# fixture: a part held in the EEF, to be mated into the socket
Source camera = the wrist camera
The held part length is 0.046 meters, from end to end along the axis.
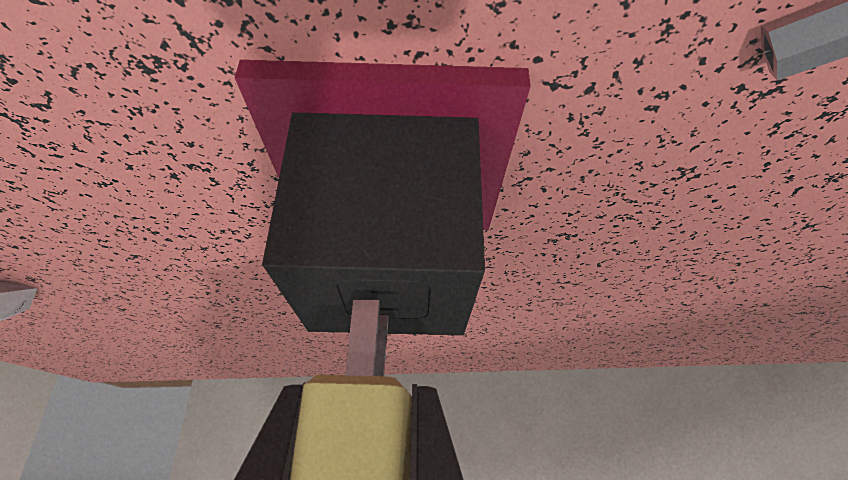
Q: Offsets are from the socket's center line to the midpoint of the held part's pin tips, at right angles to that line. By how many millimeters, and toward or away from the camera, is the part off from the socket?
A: 3.5 mm toward the camera.
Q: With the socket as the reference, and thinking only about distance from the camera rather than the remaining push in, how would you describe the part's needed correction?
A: Further from the camera
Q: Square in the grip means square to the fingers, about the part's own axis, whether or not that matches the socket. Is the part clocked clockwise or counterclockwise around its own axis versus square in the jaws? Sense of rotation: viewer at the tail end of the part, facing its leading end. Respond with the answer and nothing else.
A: Counterclockwise
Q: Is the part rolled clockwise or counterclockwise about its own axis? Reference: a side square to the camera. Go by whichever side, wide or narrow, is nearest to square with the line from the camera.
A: Counterclockwise
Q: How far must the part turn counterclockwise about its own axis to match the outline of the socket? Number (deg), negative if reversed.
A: -6
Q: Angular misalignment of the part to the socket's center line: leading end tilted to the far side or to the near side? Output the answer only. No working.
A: Near side
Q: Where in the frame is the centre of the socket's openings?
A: (385, 301)
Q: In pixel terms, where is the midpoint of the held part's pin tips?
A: (372, 307)
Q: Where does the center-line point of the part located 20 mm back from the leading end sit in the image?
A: (364, 389)
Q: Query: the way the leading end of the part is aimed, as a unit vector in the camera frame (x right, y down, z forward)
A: [0.04, -0.90, 0.42]
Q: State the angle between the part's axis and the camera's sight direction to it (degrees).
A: 73
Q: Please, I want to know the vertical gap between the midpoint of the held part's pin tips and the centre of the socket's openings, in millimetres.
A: 3.1
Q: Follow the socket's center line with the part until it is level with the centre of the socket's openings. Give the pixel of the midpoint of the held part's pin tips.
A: (372, 295)
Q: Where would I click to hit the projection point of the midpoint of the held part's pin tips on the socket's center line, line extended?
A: (384, 312)
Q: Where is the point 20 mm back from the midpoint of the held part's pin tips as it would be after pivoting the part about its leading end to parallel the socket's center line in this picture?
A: (366, 388)
